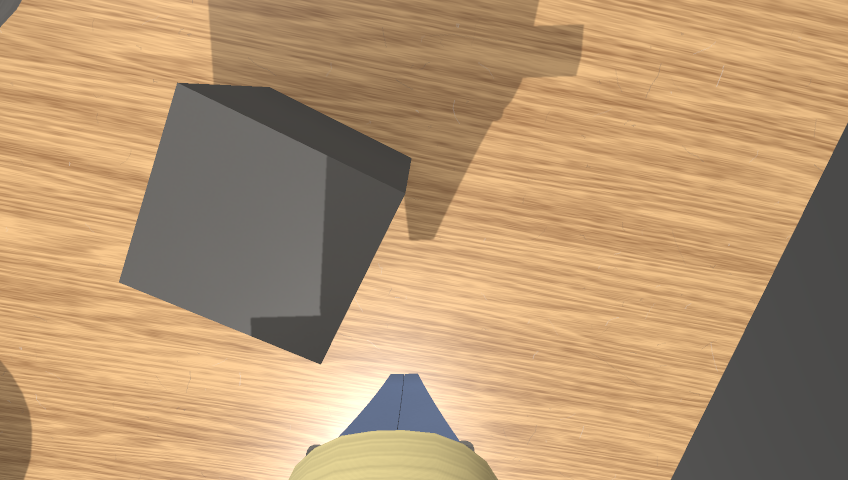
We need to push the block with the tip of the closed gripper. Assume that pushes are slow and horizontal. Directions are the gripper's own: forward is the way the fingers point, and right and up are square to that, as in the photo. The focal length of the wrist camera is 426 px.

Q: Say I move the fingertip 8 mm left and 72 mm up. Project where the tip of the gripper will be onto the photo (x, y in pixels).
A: (370, 191)

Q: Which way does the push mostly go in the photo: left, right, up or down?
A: up

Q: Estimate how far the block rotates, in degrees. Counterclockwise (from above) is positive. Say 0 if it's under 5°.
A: 25
